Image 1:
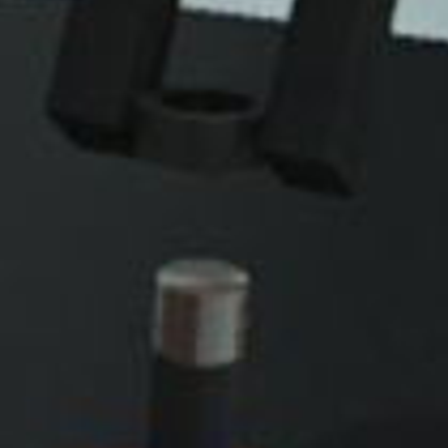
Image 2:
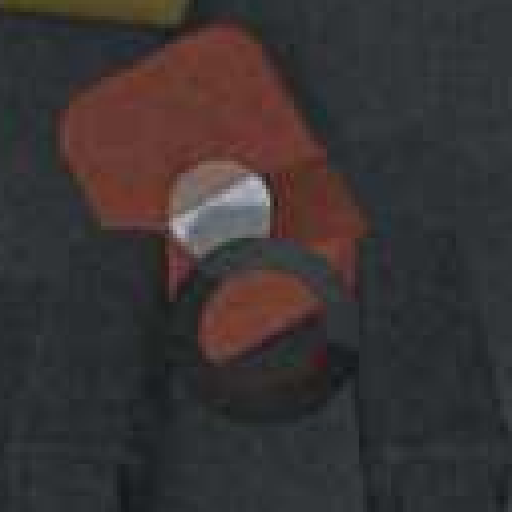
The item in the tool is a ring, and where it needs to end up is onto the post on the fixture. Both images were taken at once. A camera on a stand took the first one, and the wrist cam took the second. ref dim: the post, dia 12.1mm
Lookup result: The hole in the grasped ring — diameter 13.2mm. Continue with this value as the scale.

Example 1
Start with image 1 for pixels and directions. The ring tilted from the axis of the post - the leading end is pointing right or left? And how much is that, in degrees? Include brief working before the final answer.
Leading end at (205, 152)
10 mm back along its center line: (207, 82)
If it were straight, that would be at (210, 85)
The difference has a component of 3.1 px left
At about 7.32 px/mm, that's 3.1 / 7.32 = 0.4 mm
Its rear end leans asin(0.4 / 10) = 2° that way, so its leading end points right
So: 2° right
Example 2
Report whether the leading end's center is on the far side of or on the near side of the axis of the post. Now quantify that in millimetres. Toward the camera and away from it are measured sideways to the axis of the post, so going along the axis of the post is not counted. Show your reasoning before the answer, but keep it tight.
Leading end at (205, 152), post at (203, 277)
Gap along the axis ≈ 12.1 mm
Pushed straight on, it lands at (199, 234)
Its miss has a component of 42.9 px to the far side
Scale that way ≈ 2.97 px/mm
Offset = 42.9 / 2.97 = 14.4 mm
So: 14.4 mm to the far side
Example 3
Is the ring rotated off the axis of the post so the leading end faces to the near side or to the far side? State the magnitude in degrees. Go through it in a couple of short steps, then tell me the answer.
Leading end at (205, 152)
10 mm back along its center line: (207, 82)
If it were straight, that would be at (210, 85)
The difference has a component of 3.2 px to the far side
At about 2.7 px/mm, that's 3.2 / 2.7 = 1.2 mm
Its rear end leans asin(1.2 / 10) = 7° that way, so its leading end points to the near side
So: 7° to the near side
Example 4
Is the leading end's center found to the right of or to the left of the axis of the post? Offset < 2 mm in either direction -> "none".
none
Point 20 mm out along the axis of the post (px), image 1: (213, 140)
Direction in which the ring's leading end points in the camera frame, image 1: [-0.02, 0.98, 0.17]
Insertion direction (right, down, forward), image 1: [-0.06, 0.95, 0.29]
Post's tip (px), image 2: (220, 210)
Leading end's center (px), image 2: (259, 325)
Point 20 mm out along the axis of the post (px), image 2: (213, 194)
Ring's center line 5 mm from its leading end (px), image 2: (263, 330)
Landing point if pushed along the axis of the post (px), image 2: (259, 324)
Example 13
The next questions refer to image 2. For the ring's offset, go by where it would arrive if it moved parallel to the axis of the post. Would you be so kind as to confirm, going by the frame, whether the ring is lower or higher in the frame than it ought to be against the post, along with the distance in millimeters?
Lower, 13.7 mm
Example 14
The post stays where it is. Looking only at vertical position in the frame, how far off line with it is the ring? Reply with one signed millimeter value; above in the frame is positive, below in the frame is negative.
-13.7 mm
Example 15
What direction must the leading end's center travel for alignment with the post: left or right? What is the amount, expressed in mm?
4.7 mm left
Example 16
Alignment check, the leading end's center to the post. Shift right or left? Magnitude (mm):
4.7 mm left
